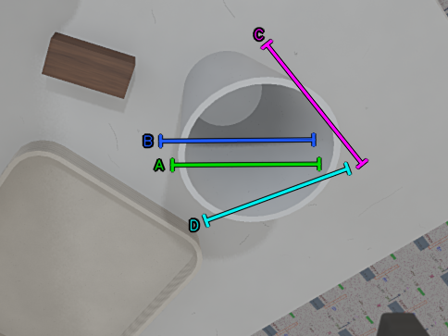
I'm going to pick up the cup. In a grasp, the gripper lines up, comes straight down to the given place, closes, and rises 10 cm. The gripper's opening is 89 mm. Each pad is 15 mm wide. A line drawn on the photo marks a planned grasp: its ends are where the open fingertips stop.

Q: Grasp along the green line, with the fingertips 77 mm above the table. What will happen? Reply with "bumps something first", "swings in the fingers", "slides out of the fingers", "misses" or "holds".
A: holds
